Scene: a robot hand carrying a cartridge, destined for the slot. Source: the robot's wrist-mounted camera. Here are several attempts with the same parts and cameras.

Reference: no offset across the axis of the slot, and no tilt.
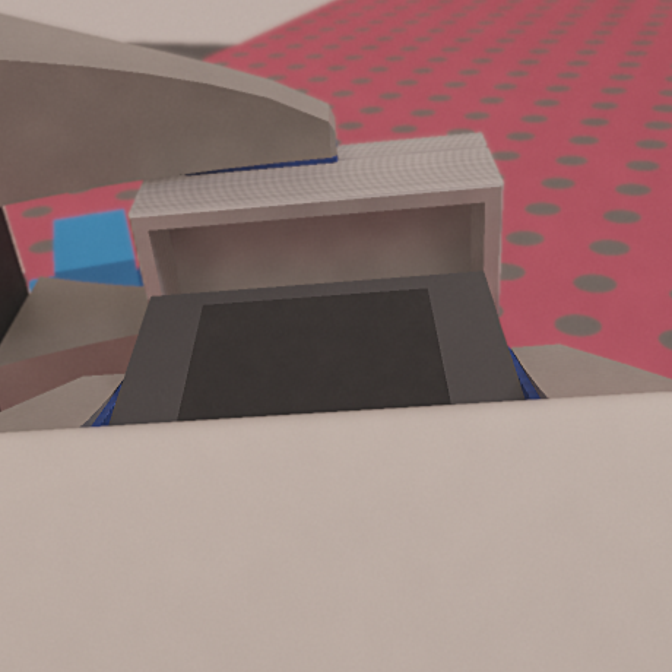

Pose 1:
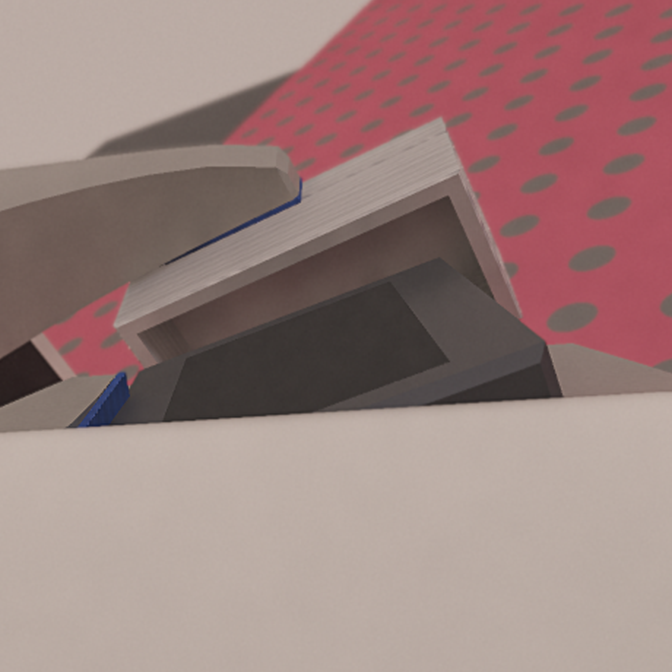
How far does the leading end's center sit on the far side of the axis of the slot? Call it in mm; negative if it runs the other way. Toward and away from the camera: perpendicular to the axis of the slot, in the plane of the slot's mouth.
2
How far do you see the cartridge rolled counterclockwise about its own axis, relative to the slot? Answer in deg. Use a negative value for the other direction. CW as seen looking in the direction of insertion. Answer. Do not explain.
-6
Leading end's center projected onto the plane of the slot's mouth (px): (306, 336)

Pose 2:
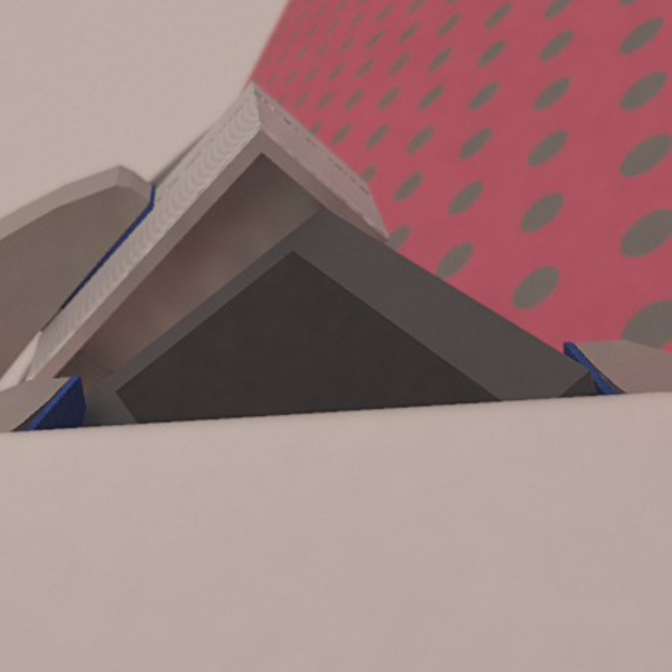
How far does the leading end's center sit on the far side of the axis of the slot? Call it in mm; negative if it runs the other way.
-2
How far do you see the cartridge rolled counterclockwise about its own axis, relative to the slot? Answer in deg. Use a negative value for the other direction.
-20
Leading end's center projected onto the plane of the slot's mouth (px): (215, 301)

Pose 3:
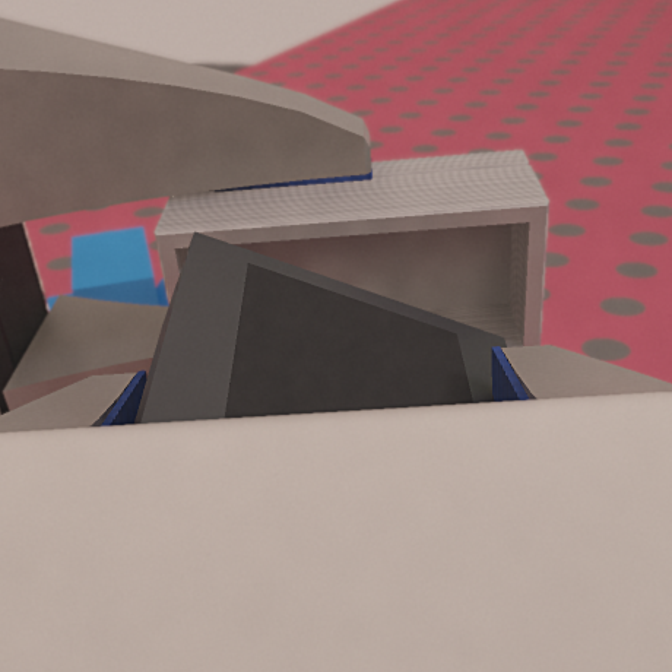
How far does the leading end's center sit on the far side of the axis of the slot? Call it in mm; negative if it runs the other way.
0
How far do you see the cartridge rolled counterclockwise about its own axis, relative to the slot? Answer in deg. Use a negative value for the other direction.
-26
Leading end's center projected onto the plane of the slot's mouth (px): (332, 299)

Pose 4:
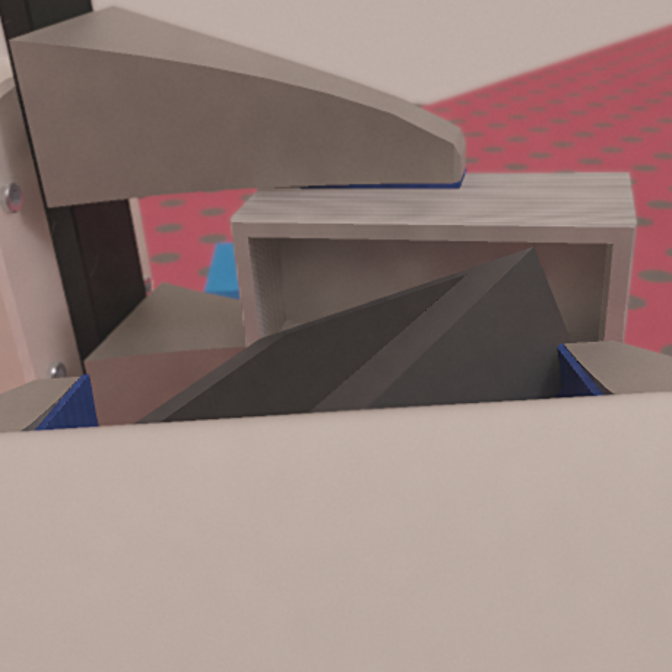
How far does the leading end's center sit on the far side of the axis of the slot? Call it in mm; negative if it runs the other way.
3
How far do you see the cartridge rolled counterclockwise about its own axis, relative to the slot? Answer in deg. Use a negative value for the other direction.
25
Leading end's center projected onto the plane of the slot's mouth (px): (413, 324)

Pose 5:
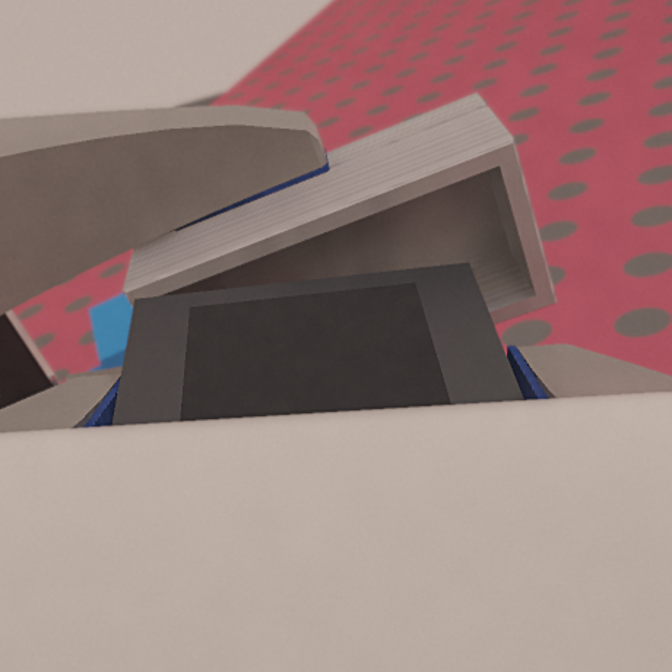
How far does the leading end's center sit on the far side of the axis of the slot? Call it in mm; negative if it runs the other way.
3
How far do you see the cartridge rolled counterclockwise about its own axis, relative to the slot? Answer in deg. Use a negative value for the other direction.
-16
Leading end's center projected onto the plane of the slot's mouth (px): (304, 319)

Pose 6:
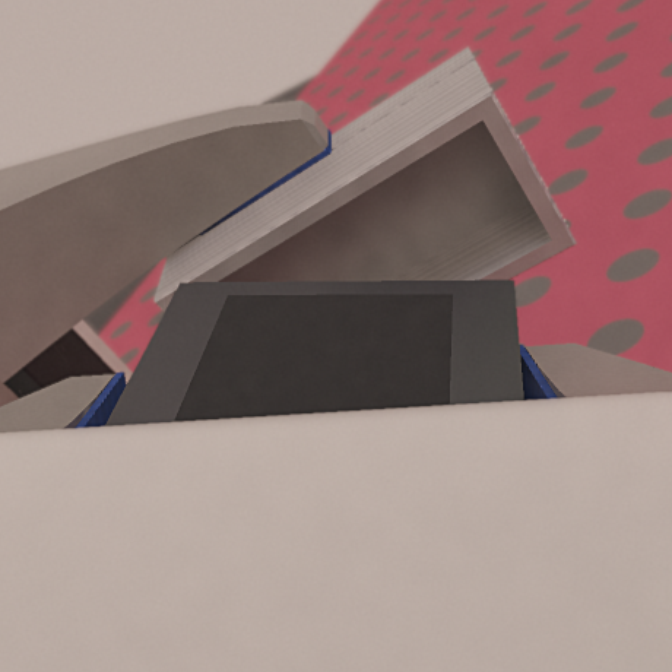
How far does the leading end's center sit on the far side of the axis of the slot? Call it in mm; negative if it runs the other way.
5
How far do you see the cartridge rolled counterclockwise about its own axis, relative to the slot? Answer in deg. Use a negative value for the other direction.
-29
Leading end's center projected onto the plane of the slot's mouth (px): (344, 301)

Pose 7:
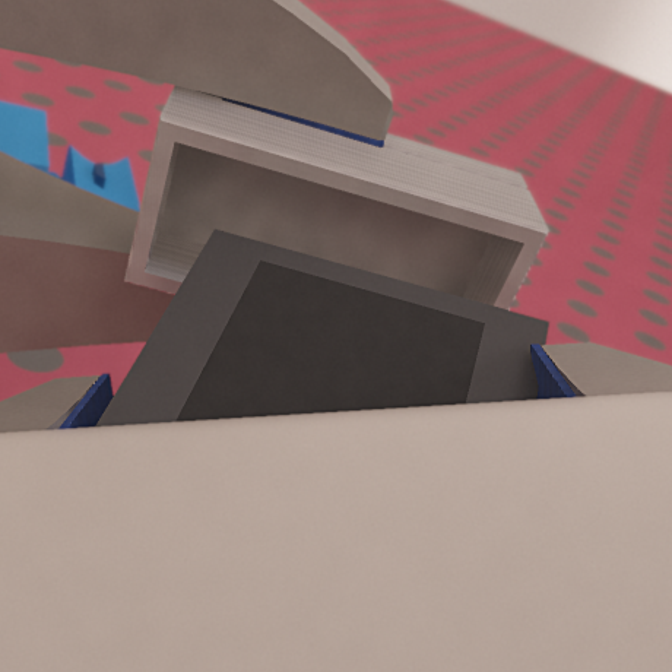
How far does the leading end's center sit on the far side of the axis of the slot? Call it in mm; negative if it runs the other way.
5
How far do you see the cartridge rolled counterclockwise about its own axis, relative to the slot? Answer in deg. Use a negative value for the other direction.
9
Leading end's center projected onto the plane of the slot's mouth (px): (367, 282)
